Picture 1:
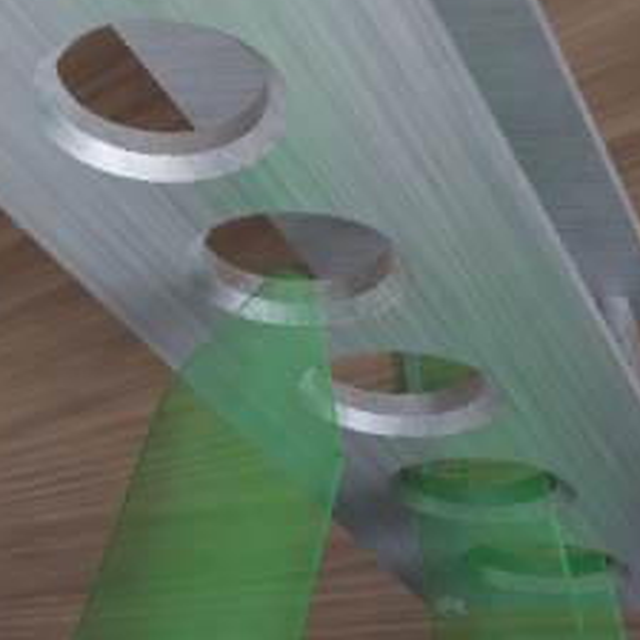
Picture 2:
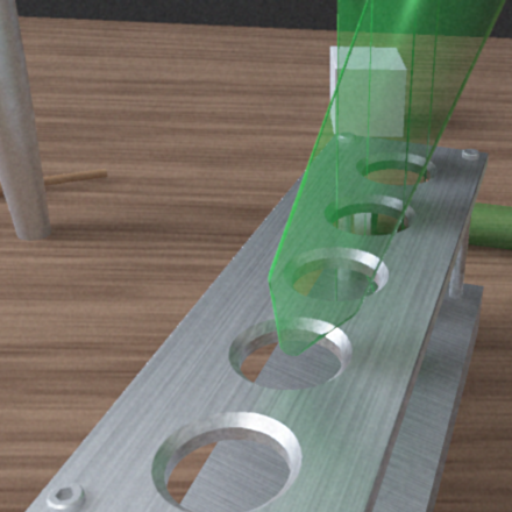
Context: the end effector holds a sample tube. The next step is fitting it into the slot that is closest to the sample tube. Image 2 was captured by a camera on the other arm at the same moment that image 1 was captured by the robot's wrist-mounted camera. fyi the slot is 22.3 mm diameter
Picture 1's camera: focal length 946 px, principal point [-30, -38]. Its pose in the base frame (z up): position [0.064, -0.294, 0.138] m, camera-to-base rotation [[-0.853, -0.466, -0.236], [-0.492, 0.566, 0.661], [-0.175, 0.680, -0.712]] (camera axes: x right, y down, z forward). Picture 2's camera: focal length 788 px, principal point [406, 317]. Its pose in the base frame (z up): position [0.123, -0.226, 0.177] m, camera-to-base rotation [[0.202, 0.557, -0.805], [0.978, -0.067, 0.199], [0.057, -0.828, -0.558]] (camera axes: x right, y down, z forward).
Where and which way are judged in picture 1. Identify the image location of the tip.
[295, 280]
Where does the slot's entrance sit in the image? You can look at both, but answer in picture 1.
[295, 273]
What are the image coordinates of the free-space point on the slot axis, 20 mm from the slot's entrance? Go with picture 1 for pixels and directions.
[309, 447]
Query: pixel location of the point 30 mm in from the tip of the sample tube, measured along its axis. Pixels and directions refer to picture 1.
[214, 541]
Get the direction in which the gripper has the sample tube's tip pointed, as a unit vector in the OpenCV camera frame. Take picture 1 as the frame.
[0.46, -0.72, 0.52]
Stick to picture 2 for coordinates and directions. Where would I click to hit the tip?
[291, 347]
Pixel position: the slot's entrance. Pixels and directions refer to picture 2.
[291, 351]
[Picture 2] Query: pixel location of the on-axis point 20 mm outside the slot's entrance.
[288, 270]
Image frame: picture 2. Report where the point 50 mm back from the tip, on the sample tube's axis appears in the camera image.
[371, 154]
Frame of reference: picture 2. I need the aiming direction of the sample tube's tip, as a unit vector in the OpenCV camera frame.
[-0.37, 0.70, 0.61]
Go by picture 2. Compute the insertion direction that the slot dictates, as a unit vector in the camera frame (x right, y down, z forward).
[-0.06, 0.83, 0.56]
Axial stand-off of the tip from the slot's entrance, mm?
1.0 mm
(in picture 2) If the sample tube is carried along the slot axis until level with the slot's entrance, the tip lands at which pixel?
[291, 351]
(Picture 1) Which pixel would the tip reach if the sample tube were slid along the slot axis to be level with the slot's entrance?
[294, 273]
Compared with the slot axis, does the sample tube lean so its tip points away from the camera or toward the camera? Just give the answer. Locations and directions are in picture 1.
toward
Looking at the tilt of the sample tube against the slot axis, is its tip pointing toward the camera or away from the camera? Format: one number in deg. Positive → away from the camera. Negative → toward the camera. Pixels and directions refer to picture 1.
-5
